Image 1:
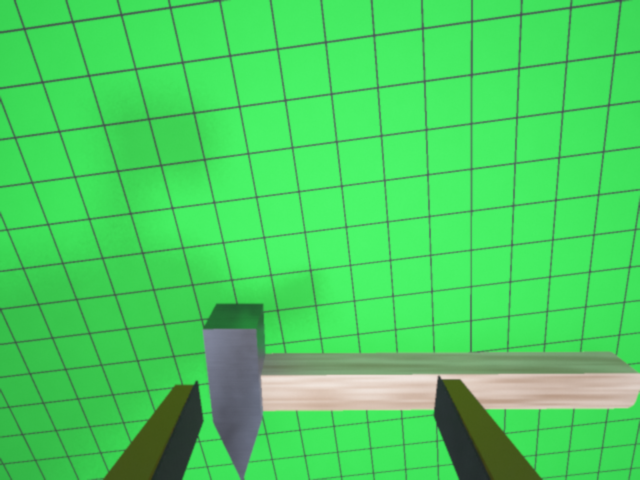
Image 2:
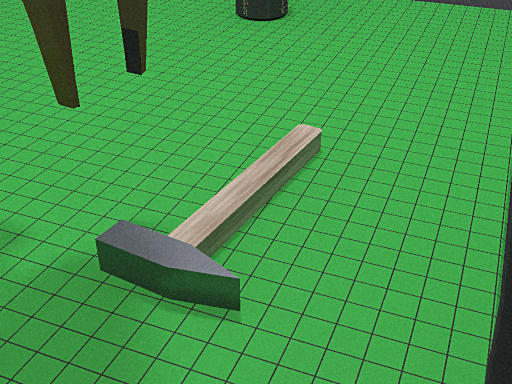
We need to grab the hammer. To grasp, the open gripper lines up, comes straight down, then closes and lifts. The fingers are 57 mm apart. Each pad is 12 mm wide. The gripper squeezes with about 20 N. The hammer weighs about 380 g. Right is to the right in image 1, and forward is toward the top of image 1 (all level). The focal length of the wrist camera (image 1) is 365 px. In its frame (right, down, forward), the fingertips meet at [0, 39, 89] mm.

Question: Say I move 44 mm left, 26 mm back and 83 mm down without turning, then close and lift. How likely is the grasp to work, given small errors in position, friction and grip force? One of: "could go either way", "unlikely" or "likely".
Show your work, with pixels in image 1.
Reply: Open fingertips: [166, 317] and [285, 315]
Their height above the table: 14 mm
Way in: clear.
The fingers overlap it by 10 mm from their tips.
Width at the pads: 24 mm
Once gripped, the pads press on it head-on.
Weight: about 380 g
Center of mass: [265, 380], 39 mm horizontally from the middle of where it's gripped
The pads can hold that.
Answer: likely
